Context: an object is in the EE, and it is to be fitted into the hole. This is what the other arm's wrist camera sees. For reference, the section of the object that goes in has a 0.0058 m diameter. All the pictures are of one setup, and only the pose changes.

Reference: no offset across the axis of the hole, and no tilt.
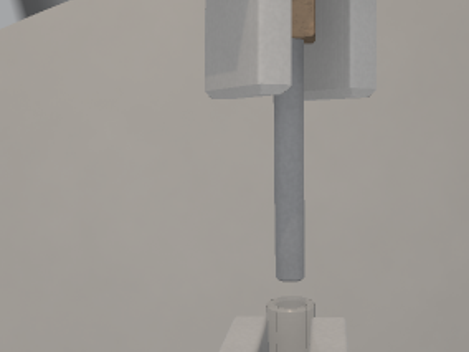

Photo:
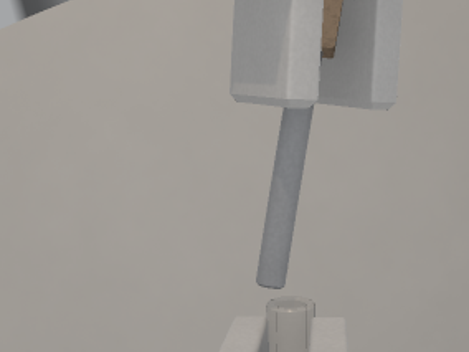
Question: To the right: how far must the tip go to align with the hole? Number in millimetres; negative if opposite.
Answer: 4.1
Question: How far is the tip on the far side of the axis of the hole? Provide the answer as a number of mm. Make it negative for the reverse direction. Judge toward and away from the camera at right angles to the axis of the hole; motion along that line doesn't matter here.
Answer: -2.5
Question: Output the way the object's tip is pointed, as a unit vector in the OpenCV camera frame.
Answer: [-0.16, 0.99, 0.05]
